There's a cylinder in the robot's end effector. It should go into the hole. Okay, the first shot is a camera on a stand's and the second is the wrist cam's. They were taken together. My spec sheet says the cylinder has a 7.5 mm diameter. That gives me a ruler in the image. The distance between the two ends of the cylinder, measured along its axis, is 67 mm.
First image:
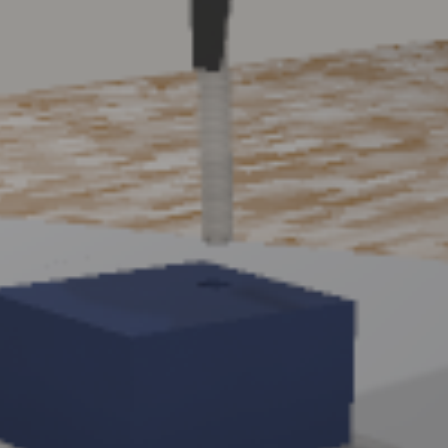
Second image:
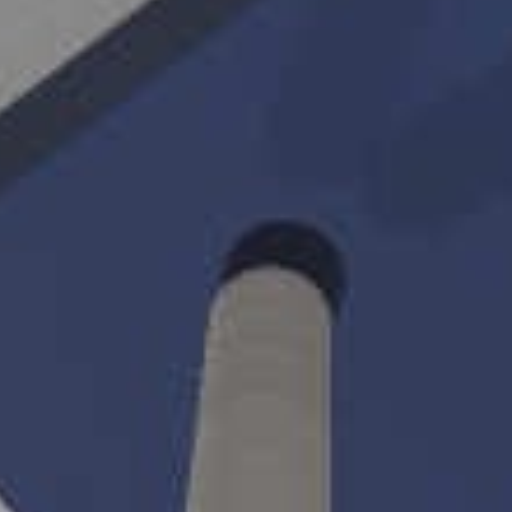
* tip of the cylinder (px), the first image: (218, 242)
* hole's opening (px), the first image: (214, 284)
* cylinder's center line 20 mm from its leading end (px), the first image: (216, 159)
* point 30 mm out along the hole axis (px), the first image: (218, 159)
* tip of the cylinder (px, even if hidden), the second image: (270, 318)
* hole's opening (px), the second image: (283, 280)
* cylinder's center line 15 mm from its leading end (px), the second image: (264, 415)
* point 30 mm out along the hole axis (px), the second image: (274, 445)
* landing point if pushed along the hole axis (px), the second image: (274, 270)
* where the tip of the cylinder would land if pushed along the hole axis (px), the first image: (217, 283)
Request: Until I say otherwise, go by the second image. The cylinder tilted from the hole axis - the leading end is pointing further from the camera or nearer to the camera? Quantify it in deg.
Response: 3° nearer
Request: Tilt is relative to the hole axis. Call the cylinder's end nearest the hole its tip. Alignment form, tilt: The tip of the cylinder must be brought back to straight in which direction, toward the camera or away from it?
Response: The tip must be brought back 3° away from the camera.
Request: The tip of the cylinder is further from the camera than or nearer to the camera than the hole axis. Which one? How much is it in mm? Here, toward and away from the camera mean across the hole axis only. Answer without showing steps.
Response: 0.6 mm nearer
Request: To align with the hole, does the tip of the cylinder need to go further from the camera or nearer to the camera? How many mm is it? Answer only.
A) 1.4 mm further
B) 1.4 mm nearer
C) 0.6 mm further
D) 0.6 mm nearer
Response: C
